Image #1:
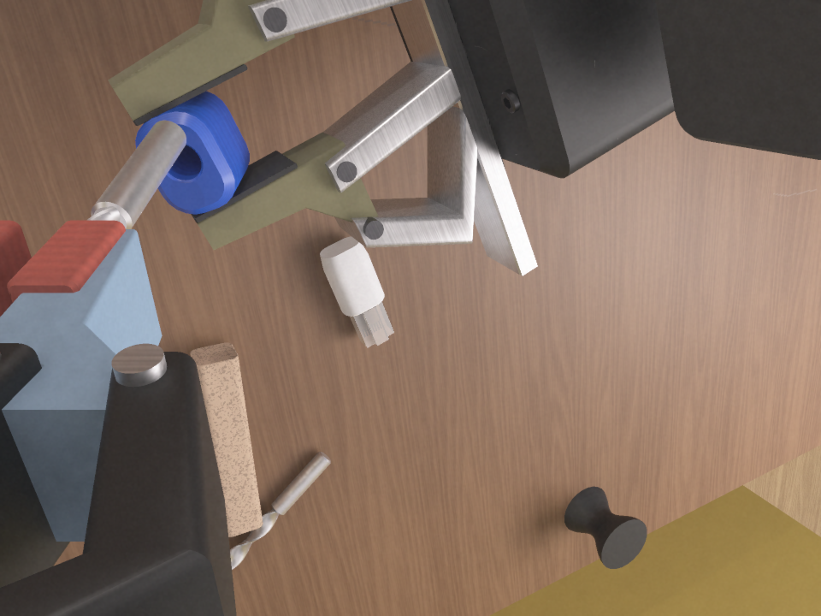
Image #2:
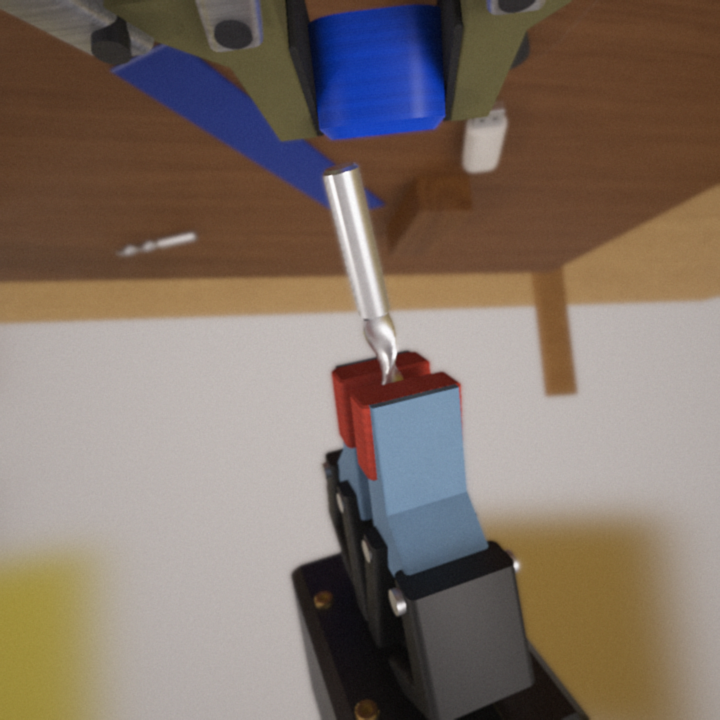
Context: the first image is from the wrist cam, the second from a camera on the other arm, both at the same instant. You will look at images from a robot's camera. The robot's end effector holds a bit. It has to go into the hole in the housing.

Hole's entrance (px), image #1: (181, 163)
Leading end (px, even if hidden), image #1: (170, 134)
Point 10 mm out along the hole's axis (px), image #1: (166, 183)
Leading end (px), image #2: (339, 166)
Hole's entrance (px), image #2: (376, 135)
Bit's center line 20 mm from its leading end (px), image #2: (366, 276)
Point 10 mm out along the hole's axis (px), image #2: (381, 196)
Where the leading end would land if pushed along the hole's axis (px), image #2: (336, 139)
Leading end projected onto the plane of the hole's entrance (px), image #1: (177, 127)
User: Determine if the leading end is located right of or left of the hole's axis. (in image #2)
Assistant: Left
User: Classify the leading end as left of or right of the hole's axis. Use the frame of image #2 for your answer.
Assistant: Left
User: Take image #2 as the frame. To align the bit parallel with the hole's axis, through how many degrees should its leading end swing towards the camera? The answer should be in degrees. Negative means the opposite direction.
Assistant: -8
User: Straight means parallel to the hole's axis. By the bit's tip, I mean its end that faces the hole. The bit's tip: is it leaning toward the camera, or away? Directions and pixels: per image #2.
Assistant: toward
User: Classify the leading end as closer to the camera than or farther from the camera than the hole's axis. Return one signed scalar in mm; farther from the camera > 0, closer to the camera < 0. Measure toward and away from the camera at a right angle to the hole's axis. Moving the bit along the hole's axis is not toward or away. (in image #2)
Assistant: -3
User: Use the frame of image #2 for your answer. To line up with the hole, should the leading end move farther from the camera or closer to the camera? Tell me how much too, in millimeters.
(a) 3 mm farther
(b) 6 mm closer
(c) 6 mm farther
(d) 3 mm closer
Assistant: a
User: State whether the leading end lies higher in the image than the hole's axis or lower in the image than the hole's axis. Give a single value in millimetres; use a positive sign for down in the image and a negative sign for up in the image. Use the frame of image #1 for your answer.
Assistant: -7
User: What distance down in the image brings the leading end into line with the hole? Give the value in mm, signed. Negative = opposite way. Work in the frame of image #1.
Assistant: 7
